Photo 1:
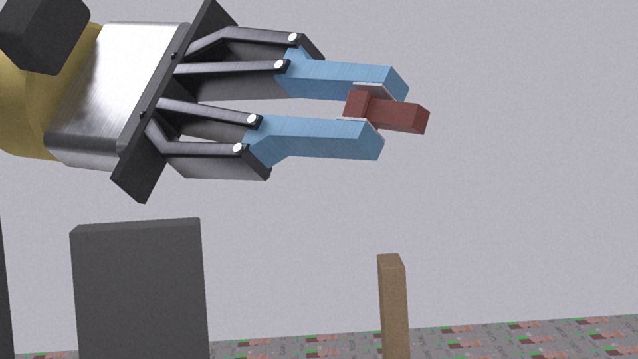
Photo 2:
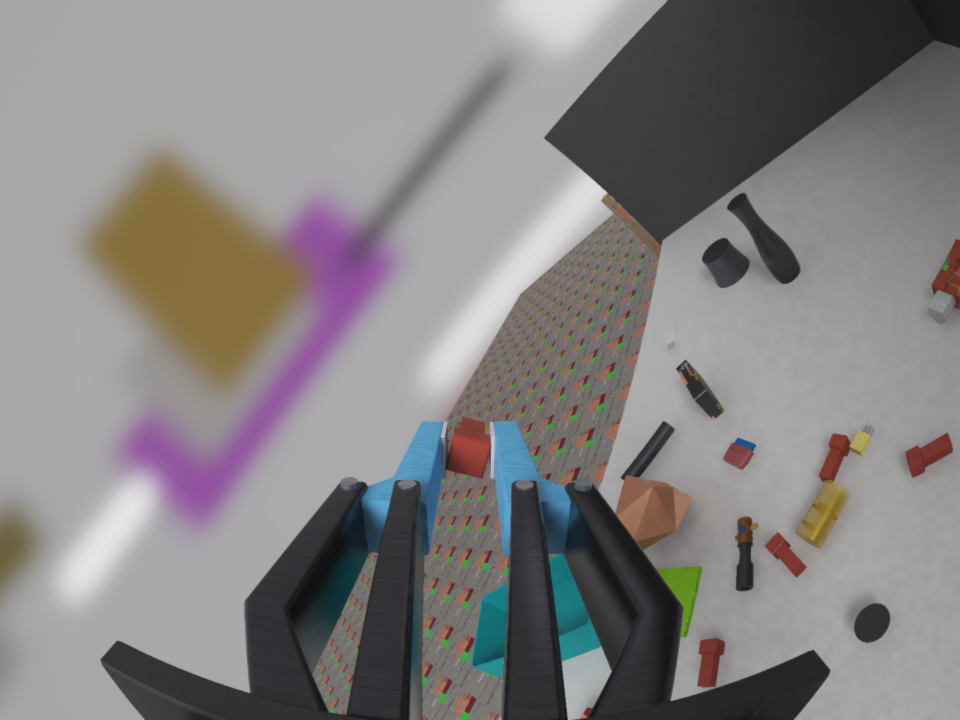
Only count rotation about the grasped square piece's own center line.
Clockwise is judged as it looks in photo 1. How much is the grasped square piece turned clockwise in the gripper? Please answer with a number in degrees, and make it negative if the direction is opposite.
-14

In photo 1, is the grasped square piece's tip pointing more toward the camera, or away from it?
Toward
